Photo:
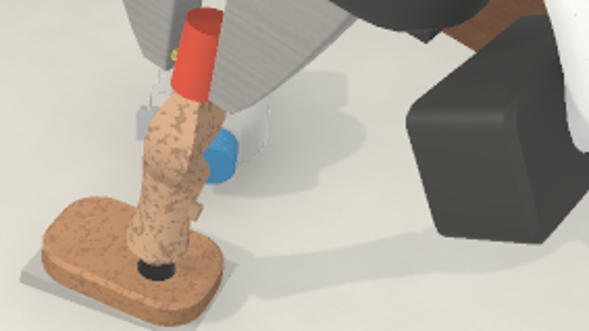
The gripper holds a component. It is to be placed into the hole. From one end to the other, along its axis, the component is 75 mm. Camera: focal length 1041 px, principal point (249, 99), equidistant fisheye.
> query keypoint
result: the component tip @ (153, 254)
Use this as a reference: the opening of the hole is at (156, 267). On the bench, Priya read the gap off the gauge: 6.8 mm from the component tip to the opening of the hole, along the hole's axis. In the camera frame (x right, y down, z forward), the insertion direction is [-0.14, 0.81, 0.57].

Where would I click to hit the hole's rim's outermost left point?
(137, 264)

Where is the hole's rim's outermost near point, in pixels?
(154, 280)

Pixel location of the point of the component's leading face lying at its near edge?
(152, 265)

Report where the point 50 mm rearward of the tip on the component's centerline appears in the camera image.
(190, 108)

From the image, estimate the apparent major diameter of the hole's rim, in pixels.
38 px

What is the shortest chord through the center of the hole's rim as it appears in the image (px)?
26 px

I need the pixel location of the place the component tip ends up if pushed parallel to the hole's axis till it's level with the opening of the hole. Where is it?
(151, 271)

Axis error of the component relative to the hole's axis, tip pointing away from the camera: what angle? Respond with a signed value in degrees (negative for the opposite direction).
-1
